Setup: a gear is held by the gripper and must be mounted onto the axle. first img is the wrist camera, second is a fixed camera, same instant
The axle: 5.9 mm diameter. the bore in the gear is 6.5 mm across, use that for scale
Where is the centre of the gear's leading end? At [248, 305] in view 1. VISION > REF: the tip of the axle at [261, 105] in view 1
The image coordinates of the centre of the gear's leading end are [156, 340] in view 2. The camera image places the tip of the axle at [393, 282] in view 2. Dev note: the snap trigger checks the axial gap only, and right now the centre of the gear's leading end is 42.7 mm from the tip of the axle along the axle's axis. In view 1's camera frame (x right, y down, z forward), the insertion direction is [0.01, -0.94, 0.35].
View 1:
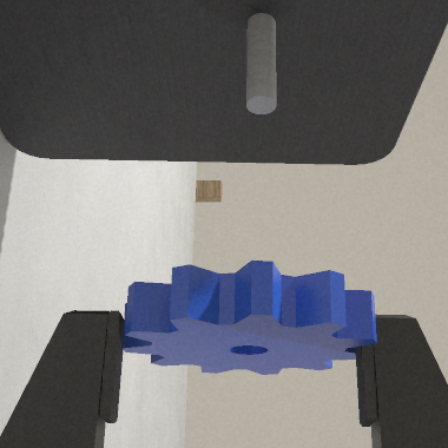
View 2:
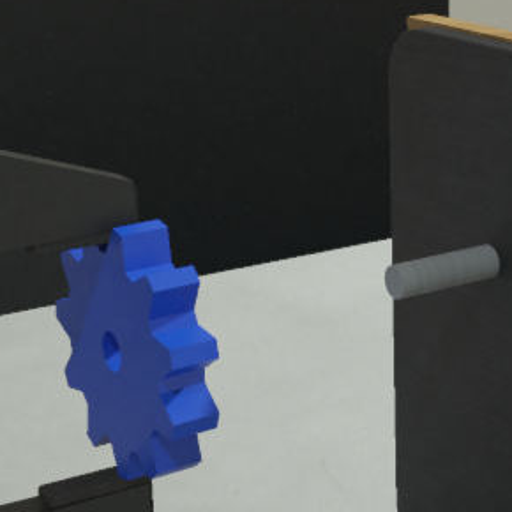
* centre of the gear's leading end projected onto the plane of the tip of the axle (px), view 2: [382, 289]
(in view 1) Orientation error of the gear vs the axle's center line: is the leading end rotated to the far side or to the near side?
near side
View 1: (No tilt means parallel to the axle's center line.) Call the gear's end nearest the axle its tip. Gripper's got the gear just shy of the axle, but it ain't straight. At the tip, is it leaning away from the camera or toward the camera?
Toward
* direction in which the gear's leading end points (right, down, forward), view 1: [0.01, -0.95, 0.33]
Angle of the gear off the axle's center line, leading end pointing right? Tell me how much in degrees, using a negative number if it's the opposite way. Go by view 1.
0
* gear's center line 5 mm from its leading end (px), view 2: [127, 347]
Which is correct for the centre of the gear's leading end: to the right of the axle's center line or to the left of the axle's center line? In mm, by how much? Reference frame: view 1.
left, 2 mm
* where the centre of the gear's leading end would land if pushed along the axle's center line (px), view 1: [250, 93]
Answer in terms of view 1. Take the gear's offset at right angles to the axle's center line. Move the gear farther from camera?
Yes
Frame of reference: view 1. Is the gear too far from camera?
No
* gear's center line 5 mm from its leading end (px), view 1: [248, 334]
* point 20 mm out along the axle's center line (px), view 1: [261, 195]
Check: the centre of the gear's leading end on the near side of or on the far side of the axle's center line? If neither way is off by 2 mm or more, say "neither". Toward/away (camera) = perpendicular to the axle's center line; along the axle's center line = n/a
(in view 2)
far side
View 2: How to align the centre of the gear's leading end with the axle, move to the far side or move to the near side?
near side
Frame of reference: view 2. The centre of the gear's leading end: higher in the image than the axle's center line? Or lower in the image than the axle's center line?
lower
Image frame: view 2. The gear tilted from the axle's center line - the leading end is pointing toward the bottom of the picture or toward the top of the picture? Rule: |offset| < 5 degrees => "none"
none
